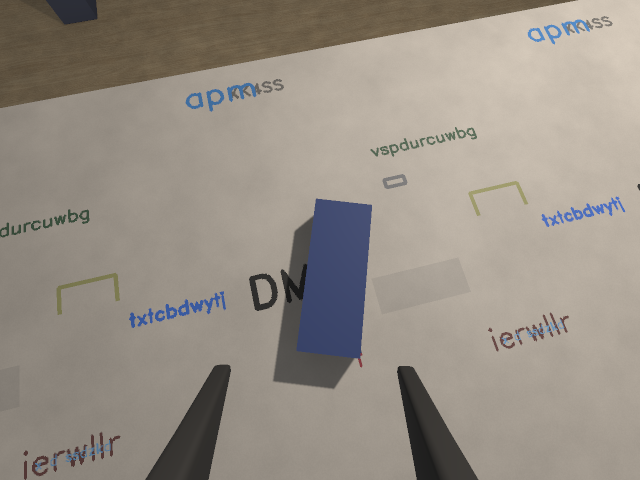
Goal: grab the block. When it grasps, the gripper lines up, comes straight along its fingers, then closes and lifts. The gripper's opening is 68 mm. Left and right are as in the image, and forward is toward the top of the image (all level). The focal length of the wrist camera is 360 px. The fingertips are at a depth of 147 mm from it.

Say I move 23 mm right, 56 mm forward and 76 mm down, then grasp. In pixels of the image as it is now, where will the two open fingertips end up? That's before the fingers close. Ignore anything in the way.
[298, 271] and [401, 272]

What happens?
It's held firmly, and lifts cleanly.

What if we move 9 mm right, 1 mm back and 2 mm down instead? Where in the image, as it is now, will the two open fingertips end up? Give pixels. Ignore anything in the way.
[252, 370] and [417, 371]

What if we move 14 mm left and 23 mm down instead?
[212, 366] and [357, 367]

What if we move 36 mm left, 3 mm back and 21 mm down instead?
[162, 372] and [310, 373]
